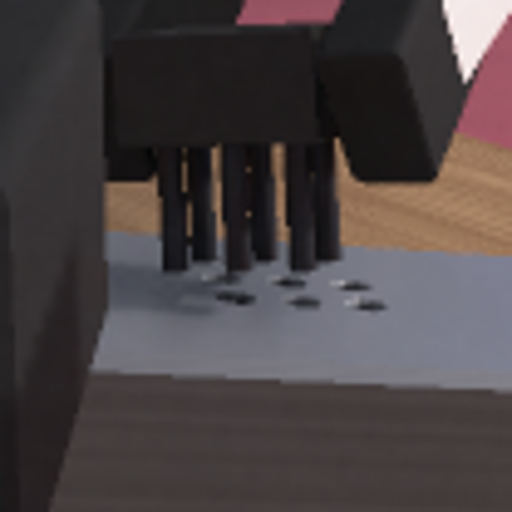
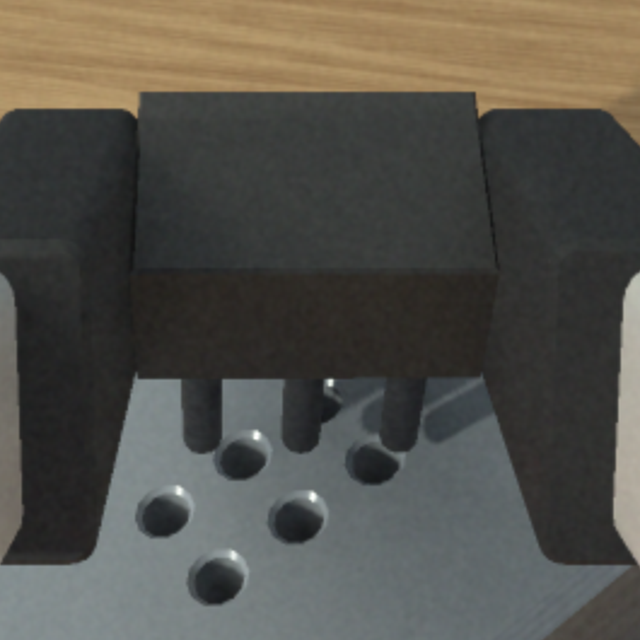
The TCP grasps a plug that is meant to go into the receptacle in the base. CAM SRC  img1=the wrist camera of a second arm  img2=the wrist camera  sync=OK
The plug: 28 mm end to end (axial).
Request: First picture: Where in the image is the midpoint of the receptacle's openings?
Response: [294, 291]
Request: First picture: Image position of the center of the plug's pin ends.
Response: [252, 265]
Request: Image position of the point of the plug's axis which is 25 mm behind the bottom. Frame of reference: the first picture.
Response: [240, 53]
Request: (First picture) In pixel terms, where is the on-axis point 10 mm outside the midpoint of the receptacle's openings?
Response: [304, 210]
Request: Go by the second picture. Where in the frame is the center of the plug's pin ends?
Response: [299, 395]
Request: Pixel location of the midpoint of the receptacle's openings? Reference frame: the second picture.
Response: [269, 485]
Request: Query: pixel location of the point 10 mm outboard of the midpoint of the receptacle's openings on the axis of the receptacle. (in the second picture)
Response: [244, 416]
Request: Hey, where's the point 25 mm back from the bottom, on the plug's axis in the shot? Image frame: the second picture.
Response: [310, 202]
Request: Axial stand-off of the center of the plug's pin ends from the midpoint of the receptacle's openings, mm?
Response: 3.7 mm
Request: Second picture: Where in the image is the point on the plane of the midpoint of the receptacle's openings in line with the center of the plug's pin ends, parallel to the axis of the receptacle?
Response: [307, 420]
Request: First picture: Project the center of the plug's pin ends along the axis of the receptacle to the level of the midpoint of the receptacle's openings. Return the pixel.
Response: [249, 296]
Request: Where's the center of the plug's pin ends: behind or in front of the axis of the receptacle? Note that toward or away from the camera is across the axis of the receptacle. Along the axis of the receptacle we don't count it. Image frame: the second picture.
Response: behind
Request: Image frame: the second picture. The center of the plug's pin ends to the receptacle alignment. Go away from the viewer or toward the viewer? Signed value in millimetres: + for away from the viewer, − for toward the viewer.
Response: -4.9
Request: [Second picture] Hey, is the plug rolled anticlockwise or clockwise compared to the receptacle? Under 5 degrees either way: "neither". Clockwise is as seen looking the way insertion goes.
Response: clockwise
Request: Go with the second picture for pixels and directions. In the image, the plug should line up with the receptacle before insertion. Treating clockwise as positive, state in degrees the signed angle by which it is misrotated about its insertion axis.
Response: +35°
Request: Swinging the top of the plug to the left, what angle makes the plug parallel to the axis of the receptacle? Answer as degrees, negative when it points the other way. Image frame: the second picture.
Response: 11
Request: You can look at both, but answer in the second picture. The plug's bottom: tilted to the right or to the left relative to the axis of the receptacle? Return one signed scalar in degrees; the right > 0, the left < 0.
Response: -11
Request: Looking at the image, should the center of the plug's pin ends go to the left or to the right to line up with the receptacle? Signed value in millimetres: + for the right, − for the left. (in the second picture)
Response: -4.7
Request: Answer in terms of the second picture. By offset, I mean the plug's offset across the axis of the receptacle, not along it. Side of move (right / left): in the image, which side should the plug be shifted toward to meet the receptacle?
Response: Left
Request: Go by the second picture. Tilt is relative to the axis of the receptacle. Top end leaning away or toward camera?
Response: toward
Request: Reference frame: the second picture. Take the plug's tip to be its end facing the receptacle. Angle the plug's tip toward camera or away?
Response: toward
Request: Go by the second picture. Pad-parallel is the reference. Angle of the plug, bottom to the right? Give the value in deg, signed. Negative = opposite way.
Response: -1
